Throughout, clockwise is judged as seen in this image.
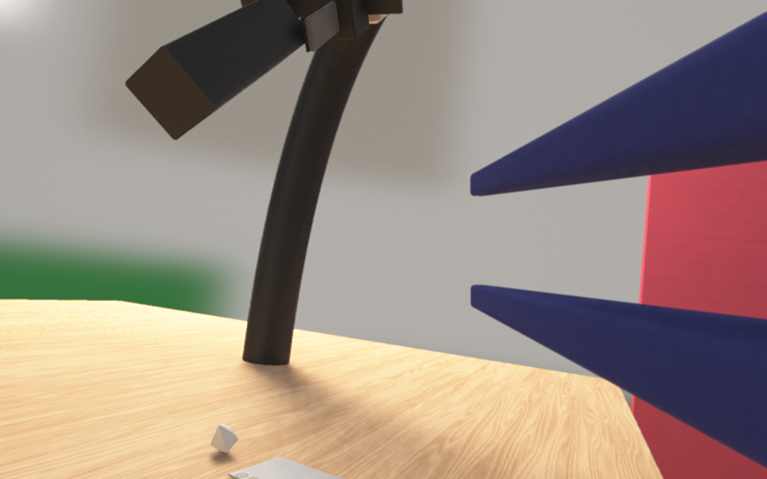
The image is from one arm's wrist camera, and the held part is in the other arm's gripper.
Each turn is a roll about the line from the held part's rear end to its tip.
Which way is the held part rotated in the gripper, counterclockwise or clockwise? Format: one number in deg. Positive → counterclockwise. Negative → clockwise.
31
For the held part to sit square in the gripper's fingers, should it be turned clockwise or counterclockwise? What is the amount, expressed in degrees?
Clockwise, 31°
